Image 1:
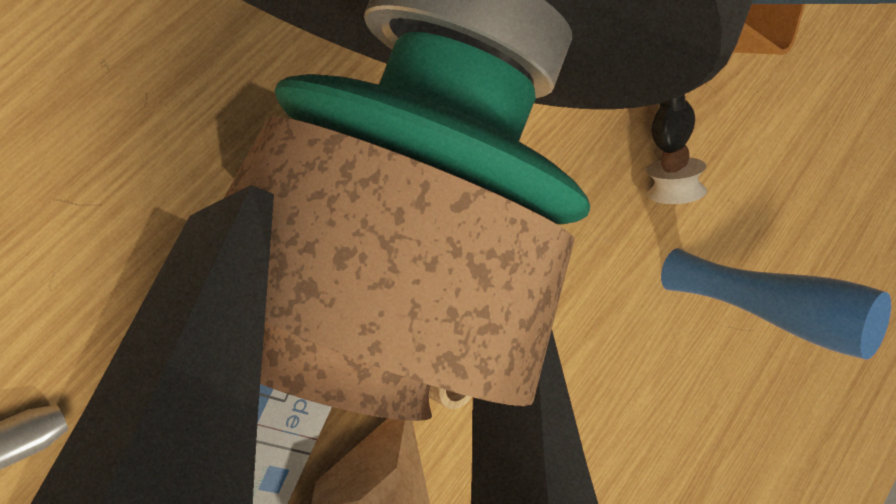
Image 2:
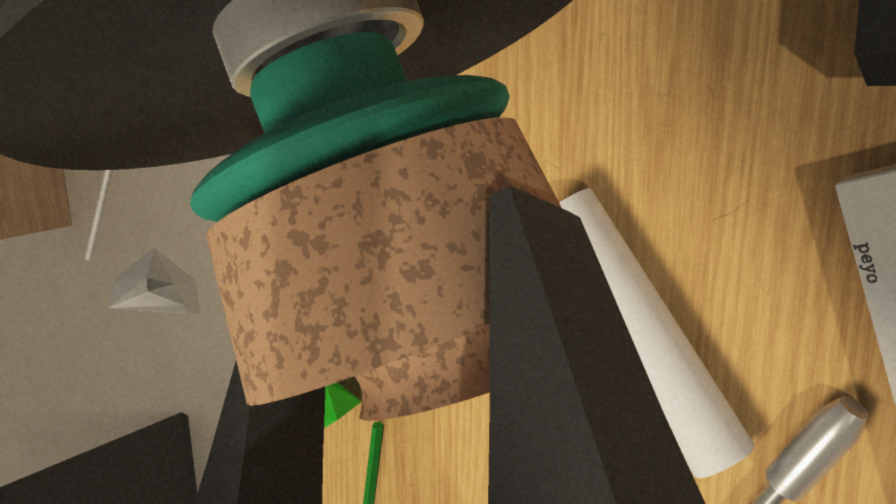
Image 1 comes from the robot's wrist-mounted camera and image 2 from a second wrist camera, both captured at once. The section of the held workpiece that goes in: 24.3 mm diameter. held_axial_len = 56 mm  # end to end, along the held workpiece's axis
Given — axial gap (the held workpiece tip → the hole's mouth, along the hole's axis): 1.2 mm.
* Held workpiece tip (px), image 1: (467, 65)
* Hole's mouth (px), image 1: (457, 57)
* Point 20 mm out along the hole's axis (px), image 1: (414, 171)
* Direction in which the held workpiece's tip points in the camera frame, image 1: [0.36, -0.93, 0.02]
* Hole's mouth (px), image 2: (330, 58)
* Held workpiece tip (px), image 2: (320, 65)
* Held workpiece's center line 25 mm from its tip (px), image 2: (375, 210)
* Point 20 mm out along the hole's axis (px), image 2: (372, 172)
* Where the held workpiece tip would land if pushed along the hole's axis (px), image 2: (317, 58)
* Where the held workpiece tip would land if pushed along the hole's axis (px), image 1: (470, 58)

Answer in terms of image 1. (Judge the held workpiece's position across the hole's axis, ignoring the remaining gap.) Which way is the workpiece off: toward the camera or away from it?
Toward the camera, 2.0 mm.

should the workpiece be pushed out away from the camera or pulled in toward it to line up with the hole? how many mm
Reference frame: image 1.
pushed out away from the camera, 2.0 mm

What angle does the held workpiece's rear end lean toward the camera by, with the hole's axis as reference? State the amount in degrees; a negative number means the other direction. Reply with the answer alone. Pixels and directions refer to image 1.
-1

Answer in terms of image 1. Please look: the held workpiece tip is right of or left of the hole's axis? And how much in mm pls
2.0 mm right

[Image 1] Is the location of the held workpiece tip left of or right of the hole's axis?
Right

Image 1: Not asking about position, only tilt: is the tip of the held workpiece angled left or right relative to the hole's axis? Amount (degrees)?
1° right
